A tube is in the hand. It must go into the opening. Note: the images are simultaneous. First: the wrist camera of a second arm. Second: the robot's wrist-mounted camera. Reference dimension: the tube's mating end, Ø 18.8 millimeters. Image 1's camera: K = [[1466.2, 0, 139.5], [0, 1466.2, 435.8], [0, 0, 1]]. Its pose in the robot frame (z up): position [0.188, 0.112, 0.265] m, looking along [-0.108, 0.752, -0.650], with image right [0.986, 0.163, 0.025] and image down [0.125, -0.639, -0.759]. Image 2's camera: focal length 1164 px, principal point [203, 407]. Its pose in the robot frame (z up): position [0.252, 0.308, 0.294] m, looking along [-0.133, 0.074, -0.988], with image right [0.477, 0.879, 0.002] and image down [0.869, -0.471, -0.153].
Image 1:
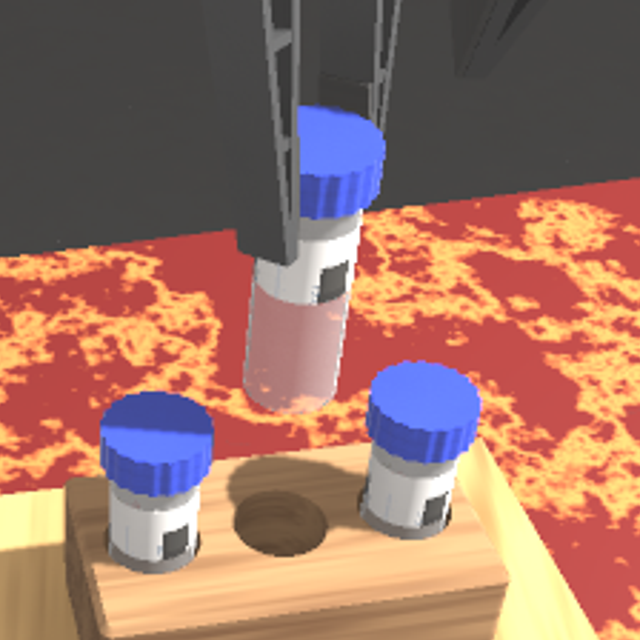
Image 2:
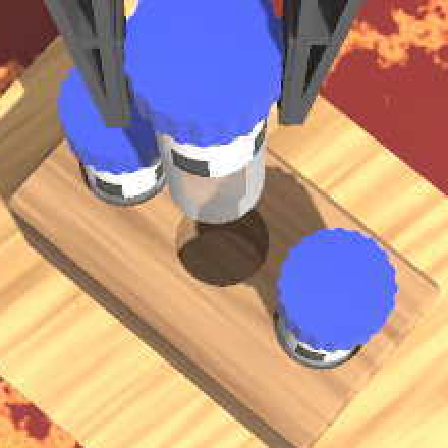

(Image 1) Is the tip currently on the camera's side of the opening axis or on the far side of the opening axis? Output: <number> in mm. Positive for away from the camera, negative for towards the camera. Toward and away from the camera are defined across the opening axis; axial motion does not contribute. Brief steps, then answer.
Image 1: tip at [289, 386], opening at [280, 523]
Image 2: tip at [215, 177], opening at [222, 241]
Let g be the gap along the axis, d the offset away from image 1's camera, and s the offset to the right in image 1
s ≈ -1.5 mm
In image 1 it looks 27.8 mm out along the axis: 0.73 g + 0.69 d = 27.8
In image 2 it looks -2.1 mm across the axis (right is positive): 0.84 d + 0.54 s = -2.1
Solving: g = 39.5 mm, d = -1.5 mm
So: -1.5

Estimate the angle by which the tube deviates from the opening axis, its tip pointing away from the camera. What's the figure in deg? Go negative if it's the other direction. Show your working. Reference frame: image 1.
Tip at [289, 386]
50 mm back along its center line: [314, 177]
If it were straight, that would be at [314, 170]
The difference has a component of 6.8 px towards the camera
At about 2.82 px/mm, that's 6.8 / 2.82 = 2.4 mm
Its top leans asin(2.4 / 50) = 3° that way, so its tip points away from the camera
So: 3
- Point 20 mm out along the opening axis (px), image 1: [288, 455]
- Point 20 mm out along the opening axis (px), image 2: [224, 213]
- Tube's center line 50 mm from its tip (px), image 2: [205, 69]
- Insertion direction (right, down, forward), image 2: [0.00, 0.15, 0.99]
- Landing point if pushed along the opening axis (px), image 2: [213, 238]
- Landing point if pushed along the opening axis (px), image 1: [272, 526]

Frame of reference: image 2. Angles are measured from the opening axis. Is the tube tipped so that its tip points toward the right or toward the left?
Its tip points toward the right.

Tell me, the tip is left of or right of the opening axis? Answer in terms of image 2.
Left

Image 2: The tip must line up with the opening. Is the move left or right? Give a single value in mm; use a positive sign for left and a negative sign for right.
-2.0
